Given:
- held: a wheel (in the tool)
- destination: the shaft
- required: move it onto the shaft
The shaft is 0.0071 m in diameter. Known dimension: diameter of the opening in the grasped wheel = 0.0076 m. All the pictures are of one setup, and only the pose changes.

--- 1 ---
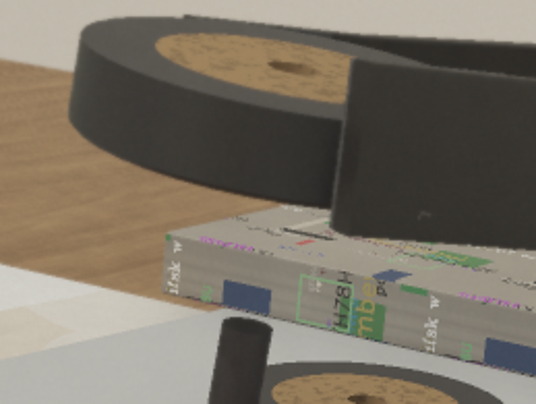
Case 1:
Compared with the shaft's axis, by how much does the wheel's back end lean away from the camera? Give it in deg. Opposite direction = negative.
0.0
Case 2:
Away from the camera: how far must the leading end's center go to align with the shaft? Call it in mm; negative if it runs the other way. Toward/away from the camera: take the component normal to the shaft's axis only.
0.1
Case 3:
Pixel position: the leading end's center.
(279, 152)
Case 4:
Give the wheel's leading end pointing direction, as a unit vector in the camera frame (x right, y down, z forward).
[-0.20, 0.96, 0.20]

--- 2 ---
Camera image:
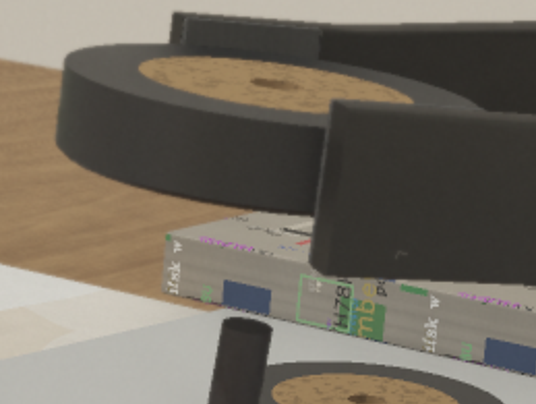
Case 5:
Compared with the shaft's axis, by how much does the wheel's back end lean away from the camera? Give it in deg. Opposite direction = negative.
1.9
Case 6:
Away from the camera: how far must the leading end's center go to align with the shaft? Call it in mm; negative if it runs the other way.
-3.1
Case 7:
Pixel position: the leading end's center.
(266, 168)
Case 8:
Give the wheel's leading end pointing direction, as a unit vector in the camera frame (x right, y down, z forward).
[-0.15, 0.97, 0.18]

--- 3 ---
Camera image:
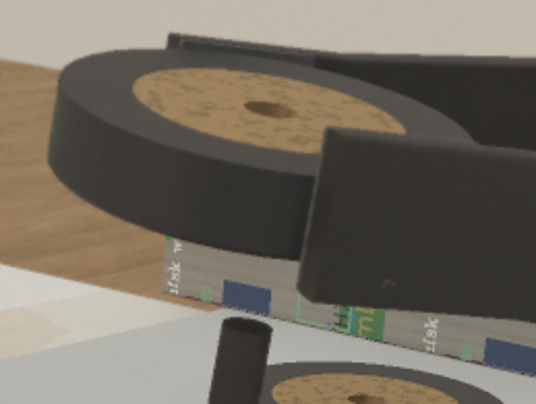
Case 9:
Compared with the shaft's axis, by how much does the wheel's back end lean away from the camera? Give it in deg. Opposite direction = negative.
-3.1
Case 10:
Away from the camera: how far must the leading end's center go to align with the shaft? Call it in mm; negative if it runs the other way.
-3.6
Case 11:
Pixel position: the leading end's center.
(256, 190)
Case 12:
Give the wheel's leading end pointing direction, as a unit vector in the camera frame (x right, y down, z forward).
[-0.21, 0.94, 0.26]

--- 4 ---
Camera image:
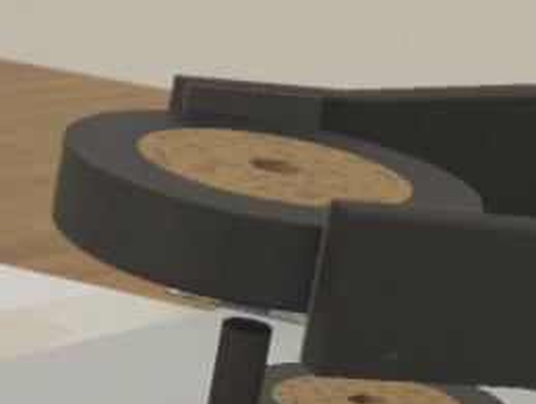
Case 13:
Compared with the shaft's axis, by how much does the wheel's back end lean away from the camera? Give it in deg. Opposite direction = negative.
0.0
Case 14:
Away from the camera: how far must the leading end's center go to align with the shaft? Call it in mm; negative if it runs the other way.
0.0
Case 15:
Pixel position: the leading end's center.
(261, 248)
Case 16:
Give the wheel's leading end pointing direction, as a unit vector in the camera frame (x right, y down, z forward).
[-0.20, 0.96, 0.20]

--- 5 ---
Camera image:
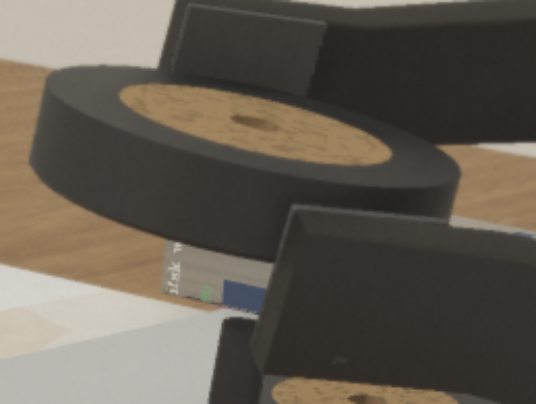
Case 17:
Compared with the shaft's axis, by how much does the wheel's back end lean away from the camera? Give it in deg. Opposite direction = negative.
1.3
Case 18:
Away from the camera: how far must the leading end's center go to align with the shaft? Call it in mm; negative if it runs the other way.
-1.0
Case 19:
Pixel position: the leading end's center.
(238, 205)
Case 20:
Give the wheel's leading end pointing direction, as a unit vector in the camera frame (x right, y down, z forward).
[-0.25, 0.95, 0.18]
